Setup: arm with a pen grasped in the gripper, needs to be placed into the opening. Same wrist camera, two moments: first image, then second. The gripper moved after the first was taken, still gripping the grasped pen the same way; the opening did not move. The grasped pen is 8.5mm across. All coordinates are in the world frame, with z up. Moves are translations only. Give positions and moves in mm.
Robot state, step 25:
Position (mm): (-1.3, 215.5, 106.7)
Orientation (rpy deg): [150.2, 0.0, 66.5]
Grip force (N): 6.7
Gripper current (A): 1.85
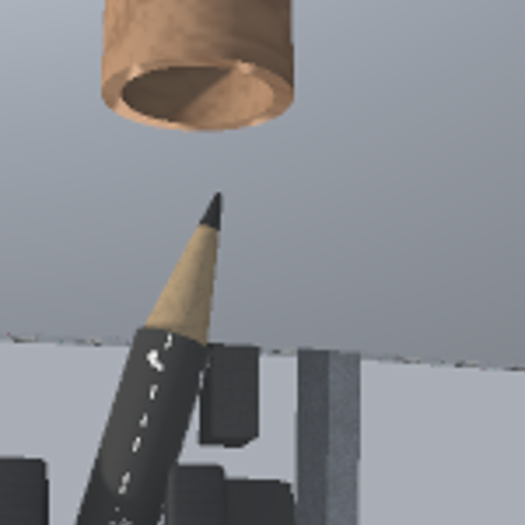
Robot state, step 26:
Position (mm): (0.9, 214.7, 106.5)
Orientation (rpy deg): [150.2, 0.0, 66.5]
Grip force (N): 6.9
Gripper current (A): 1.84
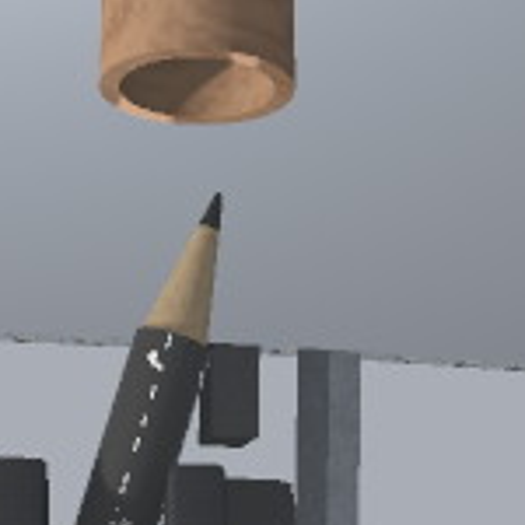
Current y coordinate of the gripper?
214.7
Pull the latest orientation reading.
[150.2, 0.0, 66.5]
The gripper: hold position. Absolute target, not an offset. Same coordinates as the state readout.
(0.9, 214.7, 106.5)
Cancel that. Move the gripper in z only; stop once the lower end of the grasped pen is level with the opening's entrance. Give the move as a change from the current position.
(0.0, 0.0, -5.2)
